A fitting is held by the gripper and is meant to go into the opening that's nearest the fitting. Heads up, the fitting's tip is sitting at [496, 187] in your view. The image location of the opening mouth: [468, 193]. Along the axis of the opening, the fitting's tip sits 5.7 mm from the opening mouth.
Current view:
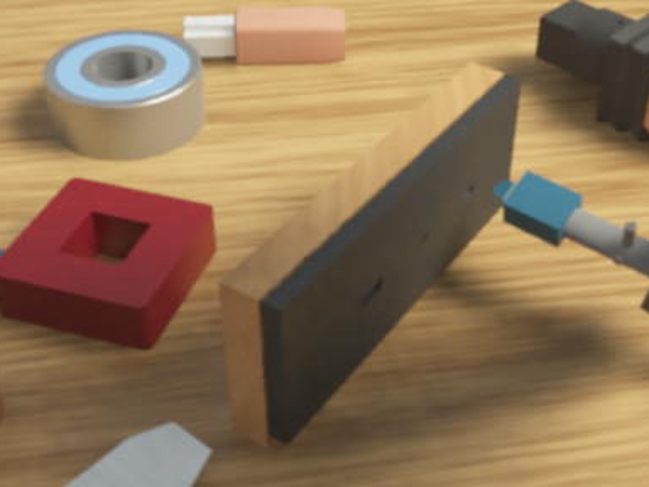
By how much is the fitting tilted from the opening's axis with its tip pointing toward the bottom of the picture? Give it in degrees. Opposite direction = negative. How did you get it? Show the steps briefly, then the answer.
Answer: Tip at [496, 187]
30 mm back along its center line: [618, 244]
If it were straight, that would be at [622, 234]
The difference has a component of 10.8 px toward the bottom of the picture
At about 4.75 px/mm, that's 10.8 / 4.75 = 2.3 mm
Its rear end leans asin(2.3 / 30) = 4° that way, so its tip points toward the top of the picture
Final answer: -4
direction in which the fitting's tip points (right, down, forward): [-0.82, -0.41, 0.39]
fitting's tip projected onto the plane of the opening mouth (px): [473, 178]
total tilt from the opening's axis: 4°
